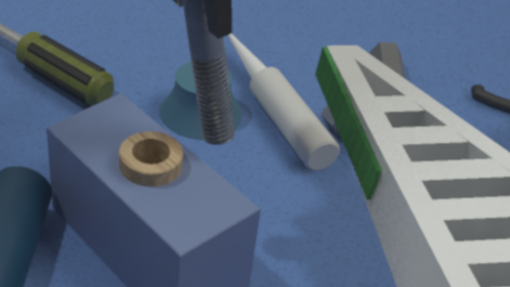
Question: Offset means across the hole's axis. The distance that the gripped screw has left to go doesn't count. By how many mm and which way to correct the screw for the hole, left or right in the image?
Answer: 23.4 mm left
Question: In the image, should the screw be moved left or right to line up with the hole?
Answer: Left
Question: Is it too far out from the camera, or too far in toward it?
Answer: Too far out from the camera, 9.3 mm.
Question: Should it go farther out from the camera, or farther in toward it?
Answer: Farther in toward the camera, 9.3 mm.
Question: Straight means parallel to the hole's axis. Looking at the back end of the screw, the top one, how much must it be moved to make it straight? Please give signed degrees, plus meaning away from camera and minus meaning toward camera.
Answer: -4°
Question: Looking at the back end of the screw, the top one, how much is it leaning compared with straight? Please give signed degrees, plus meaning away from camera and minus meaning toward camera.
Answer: +4°
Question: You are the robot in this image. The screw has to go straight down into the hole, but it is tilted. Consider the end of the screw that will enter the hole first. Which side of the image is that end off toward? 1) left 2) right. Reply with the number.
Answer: 2
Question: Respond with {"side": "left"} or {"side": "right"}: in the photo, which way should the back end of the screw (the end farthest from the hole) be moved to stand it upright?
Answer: {"side": "right"}
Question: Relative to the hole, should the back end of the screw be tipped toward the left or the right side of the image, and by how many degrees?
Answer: Toward the right side, 10 degrees
